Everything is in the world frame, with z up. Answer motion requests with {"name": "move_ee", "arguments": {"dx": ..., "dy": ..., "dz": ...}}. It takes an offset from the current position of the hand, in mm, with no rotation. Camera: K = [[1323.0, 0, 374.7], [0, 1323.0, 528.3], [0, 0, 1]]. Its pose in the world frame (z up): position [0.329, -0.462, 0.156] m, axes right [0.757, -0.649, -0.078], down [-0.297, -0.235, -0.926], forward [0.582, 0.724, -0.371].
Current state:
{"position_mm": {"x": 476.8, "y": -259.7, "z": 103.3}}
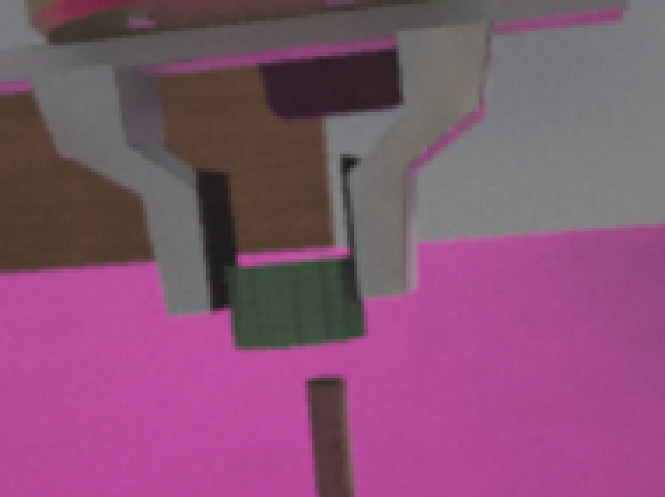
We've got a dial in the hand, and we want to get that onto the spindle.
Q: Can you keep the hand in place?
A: {"name": "move_ee", "arguments": {"dx": 0.0, "dy": 0.0, "dz": 0.0}}
